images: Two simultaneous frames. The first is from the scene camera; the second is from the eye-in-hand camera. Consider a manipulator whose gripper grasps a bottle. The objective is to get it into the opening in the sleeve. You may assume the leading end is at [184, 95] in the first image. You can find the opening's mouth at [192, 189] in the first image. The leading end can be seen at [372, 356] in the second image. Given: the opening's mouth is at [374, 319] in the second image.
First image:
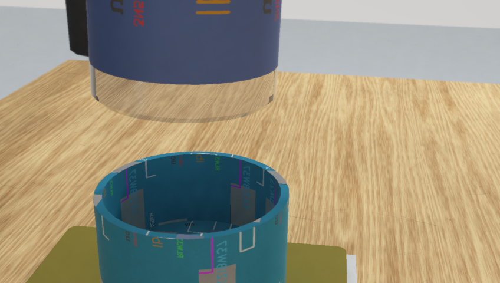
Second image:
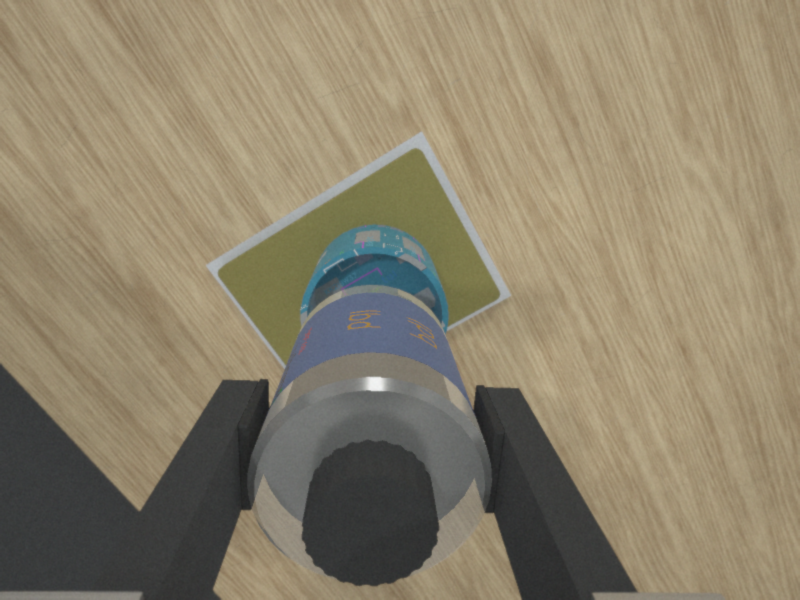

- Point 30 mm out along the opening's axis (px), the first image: [190, 101]
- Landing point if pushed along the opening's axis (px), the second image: [373, 322]
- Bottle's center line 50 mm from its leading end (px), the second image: [371, 431]
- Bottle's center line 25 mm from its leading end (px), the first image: [185, 13]
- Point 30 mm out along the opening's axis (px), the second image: [374, 349]
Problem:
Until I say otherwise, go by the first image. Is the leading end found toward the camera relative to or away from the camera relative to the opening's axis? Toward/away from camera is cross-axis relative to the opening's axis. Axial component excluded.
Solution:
Toward
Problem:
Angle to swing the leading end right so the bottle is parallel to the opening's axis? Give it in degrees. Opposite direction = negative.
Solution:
2
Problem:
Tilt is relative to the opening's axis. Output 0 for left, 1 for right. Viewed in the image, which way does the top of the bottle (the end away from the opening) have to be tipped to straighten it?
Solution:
0
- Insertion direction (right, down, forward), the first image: [-0.01, 0.93, 0.38]
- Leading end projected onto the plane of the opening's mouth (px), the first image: [187, 190]
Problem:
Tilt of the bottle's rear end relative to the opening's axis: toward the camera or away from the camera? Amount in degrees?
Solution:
Away, 1°
